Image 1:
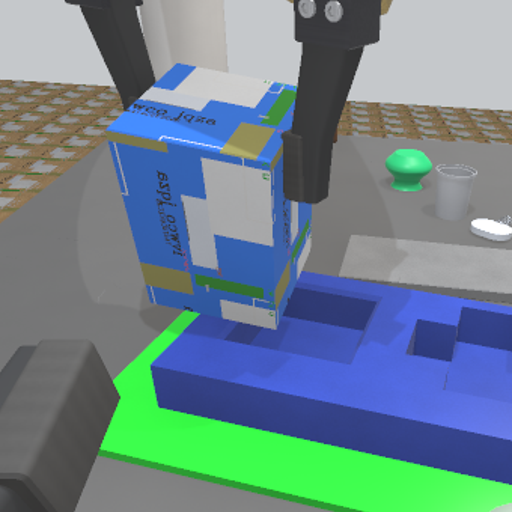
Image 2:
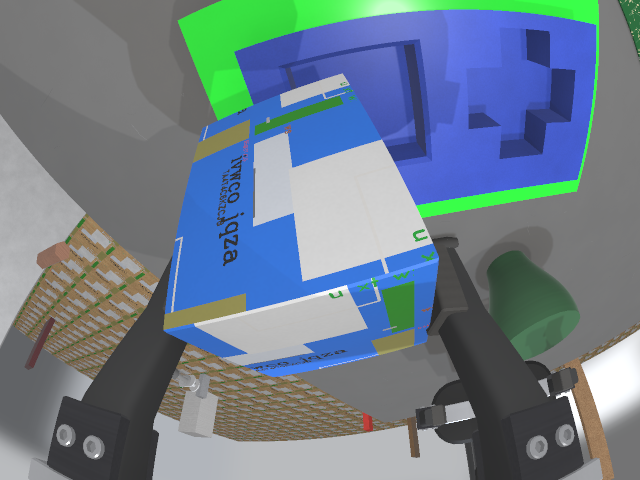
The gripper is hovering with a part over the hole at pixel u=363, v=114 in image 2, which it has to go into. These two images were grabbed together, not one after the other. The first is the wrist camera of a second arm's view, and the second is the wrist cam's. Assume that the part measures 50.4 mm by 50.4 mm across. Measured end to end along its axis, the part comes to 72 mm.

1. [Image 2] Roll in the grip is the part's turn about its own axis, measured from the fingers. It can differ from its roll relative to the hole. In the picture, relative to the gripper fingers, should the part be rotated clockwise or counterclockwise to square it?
It should be rotated clockwise.

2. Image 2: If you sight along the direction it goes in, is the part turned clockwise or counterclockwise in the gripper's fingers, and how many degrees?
Counterclockwise, 17.6 degrees

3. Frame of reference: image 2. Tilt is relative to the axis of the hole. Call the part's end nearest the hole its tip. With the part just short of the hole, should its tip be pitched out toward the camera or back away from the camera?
Back away from the camera

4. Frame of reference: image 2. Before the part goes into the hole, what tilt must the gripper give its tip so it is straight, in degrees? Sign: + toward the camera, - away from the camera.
-12.1°

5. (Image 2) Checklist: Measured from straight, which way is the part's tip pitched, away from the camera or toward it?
The tip is pitched 12.1° toward the camera.

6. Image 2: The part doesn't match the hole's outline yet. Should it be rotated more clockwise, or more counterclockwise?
It should be rotated more clockwise.

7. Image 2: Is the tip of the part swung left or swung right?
It's swung left.

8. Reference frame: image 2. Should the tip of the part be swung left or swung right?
It should be swung right.

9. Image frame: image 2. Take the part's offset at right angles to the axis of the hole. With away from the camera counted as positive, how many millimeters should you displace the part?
-8.0 mm

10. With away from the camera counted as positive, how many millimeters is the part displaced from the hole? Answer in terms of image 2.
8.0 mm

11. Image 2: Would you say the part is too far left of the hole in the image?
Yes

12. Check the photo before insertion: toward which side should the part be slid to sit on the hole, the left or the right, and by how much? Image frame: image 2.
The right, 28.2 mm
